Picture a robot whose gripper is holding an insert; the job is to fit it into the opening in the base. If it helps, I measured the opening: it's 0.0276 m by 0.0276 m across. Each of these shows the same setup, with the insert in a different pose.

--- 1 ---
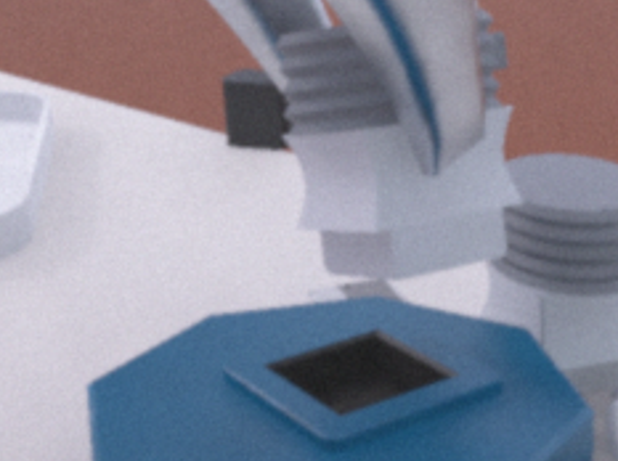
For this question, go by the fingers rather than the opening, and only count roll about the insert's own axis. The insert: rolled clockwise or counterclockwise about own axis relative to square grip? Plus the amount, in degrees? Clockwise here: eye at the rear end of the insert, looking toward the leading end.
0.4 degrees clockwise

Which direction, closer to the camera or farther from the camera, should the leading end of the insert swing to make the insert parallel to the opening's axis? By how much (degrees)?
13.8 degrees farther

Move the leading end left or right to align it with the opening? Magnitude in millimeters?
12.0 mm left

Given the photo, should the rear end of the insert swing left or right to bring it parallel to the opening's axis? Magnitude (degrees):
5.6 degrees right

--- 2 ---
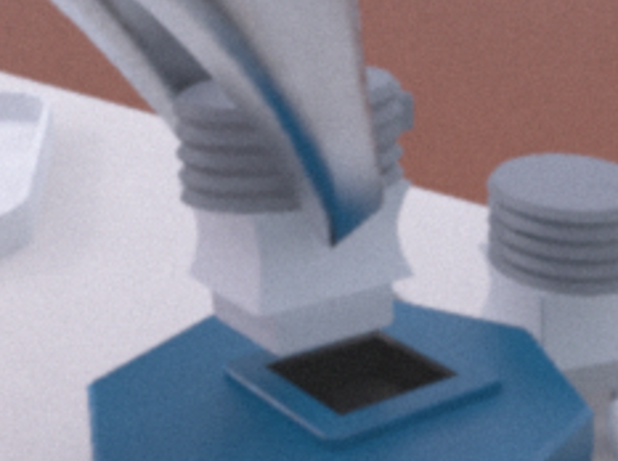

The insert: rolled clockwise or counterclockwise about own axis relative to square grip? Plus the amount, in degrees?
1.6 degrees clockwise

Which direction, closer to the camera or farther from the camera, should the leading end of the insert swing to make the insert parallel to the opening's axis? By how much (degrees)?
1.9 degrees farther

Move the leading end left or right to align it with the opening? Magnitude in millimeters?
11.5 mm right

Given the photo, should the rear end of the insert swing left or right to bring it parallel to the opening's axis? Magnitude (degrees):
0.3 degrees right

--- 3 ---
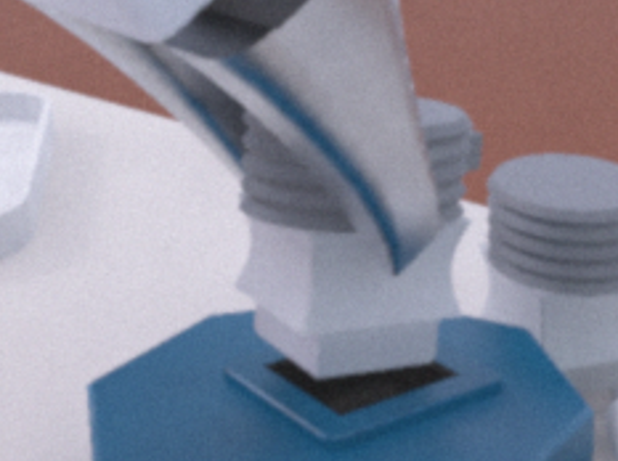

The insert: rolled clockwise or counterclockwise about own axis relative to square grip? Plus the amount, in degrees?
4.6 degrees clockwise

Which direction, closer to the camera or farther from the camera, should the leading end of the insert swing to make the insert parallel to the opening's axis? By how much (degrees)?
4.4 degrees farther

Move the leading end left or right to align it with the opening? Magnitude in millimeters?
3.3 mm right

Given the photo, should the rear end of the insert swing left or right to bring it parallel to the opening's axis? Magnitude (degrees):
6.4 degrees left

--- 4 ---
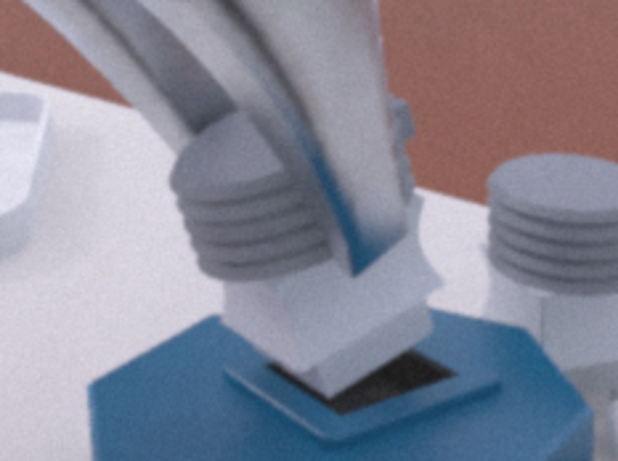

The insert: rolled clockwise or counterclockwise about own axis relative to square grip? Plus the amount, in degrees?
0.8 degrees clockwise

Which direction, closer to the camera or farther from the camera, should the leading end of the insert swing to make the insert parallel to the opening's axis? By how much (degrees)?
8.4 degrees closer

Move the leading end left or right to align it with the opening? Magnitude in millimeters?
3.0 mm right

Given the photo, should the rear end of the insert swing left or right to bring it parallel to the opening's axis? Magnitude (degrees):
12.0 degrees right

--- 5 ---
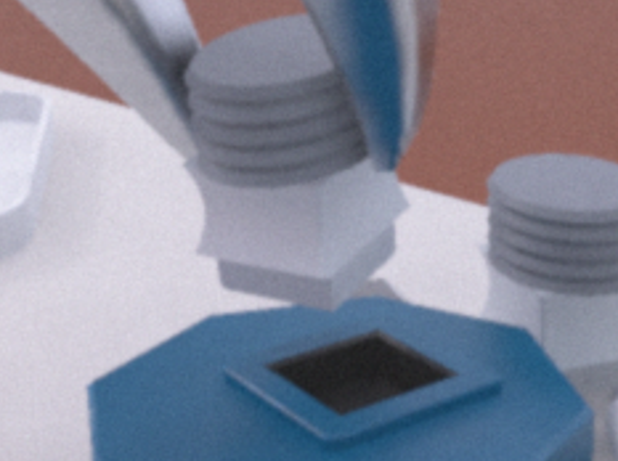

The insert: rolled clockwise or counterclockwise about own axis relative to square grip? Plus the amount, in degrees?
1.1 degrees clockwise

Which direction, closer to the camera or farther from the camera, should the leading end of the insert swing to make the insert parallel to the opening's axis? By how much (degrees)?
5.6 degrees closer

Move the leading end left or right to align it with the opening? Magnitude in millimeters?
9.5 mm right

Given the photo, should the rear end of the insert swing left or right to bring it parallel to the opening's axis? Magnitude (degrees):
2.3 degrees right
